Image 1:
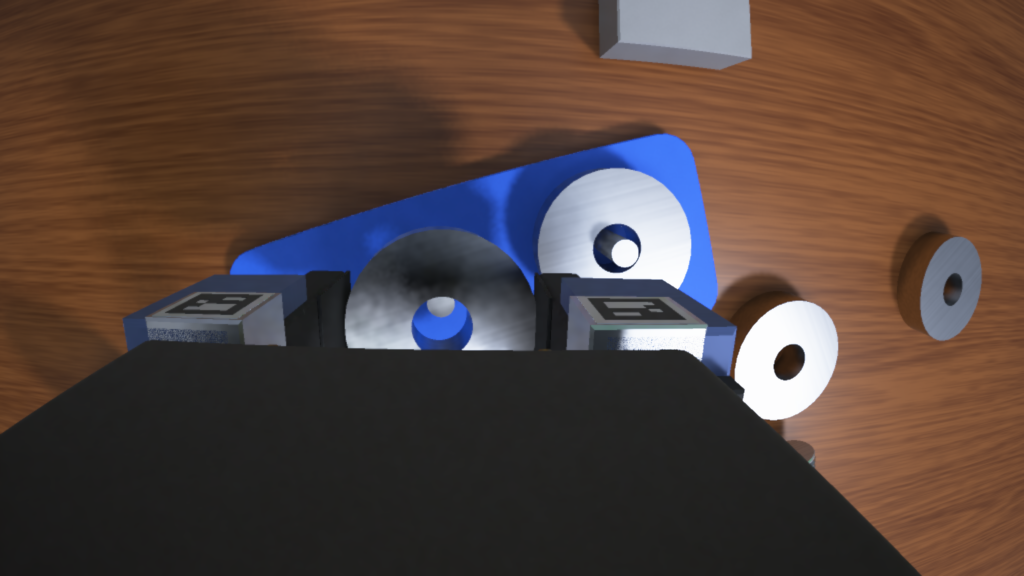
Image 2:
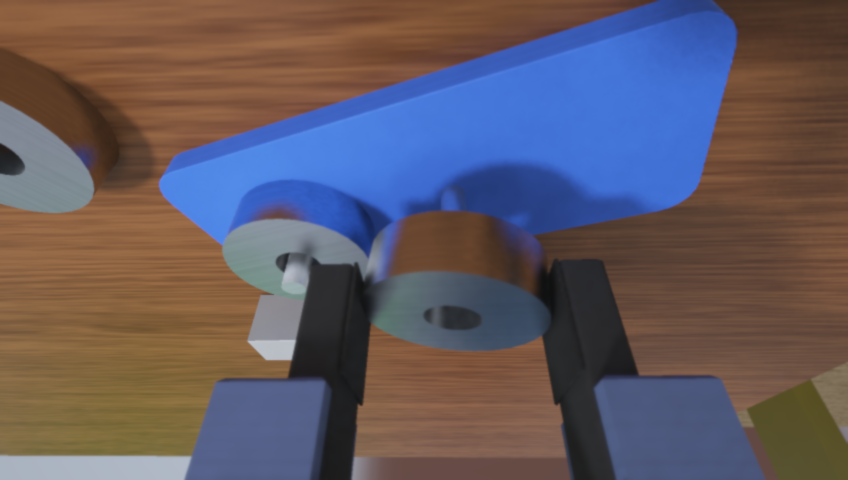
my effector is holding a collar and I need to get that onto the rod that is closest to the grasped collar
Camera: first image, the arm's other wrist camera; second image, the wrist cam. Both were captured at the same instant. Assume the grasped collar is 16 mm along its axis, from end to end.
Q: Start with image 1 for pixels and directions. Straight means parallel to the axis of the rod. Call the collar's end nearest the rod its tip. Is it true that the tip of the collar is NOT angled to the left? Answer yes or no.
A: no

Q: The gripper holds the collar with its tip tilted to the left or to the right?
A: The tip is tilted to the left.

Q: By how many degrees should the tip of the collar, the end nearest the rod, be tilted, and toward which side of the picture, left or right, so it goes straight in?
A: 5.4° to the right

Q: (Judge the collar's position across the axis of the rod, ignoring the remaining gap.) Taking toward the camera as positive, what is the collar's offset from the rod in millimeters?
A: -2 mm

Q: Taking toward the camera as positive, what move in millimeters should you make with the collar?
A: 2 mm

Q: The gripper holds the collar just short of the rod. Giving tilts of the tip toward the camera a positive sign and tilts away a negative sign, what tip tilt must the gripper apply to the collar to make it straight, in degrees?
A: +4.9°

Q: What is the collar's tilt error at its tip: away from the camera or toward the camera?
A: The tip is off by 4.9° away from the camera.
